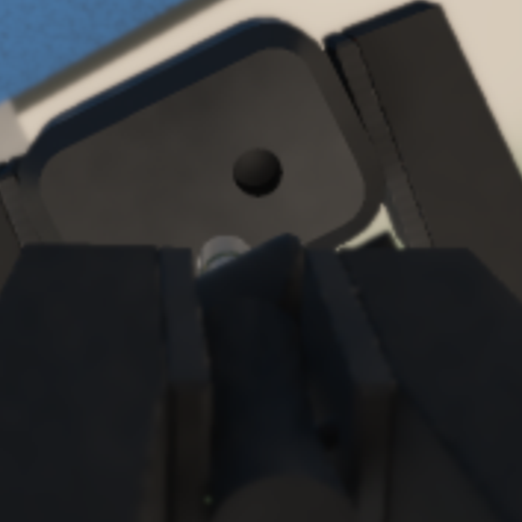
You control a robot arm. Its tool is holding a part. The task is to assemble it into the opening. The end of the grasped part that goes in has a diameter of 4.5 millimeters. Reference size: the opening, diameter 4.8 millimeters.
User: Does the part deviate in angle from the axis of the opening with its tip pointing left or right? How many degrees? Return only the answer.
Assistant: 1 degree left
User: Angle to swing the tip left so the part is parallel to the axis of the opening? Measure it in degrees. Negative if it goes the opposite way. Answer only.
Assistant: -1
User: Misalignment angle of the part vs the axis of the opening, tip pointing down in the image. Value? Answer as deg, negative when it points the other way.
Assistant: -6
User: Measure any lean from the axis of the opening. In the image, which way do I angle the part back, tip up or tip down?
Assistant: Tip down
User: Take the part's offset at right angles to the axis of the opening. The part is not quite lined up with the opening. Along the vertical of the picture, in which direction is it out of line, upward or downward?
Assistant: Downward
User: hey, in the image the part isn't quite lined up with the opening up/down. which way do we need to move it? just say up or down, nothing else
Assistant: up
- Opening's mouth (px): (257, 172)
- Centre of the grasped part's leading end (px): (225, 261)
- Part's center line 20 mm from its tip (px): (245, 354)
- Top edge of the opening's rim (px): (258, 148)
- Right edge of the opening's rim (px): (282, 172)
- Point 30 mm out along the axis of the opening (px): (282, 230)
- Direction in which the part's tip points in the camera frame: [0.00, -0.24, 0.97]
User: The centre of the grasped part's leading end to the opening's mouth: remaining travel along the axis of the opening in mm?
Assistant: Unclear when looking along the axis: about 17 to 32 mm. A side view would settle it.
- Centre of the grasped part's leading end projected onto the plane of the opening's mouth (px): (214, 204)
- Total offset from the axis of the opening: 5.3 mm
